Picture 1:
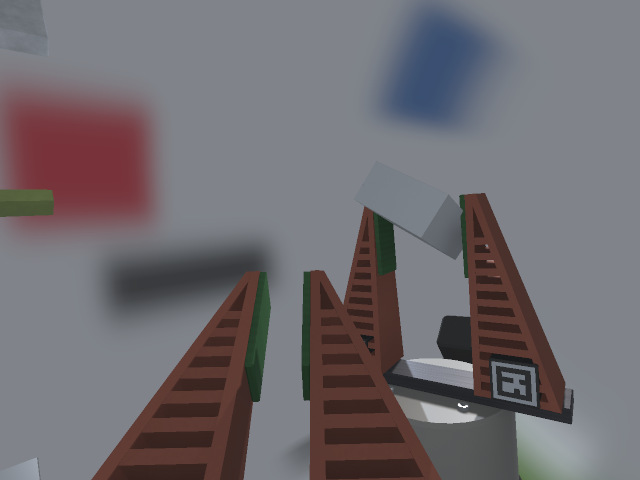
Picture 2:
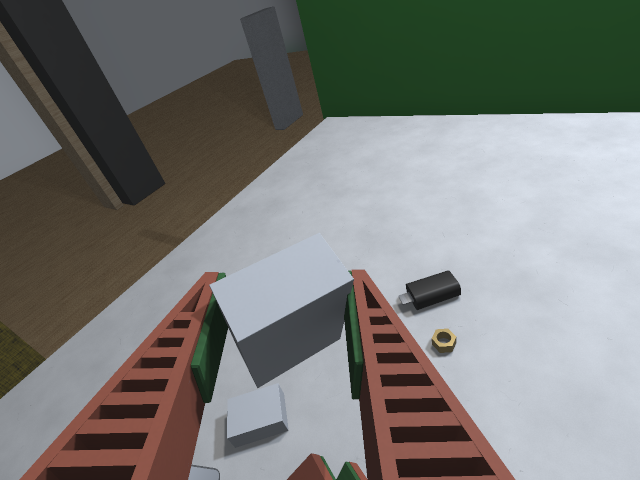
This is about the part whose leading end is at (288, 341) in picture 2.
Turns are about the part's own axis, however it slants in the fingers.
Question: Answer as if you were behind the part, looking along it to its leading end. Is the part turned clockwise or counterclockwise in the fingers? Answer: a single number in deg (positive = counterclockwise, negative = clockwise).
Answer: +30
